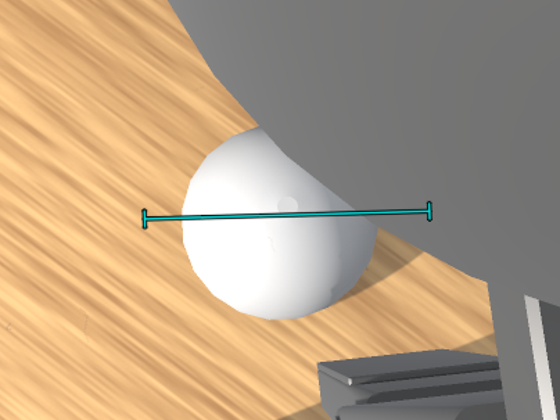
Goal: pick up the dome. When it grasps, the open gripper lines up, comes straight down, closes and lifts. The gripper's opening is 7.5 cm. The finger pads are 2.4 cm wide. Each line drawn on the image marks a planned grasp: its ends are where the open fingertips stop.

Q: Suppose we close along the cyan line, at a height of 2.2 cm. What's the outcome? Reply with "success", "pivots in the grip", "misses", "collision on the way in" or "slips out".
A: slips out
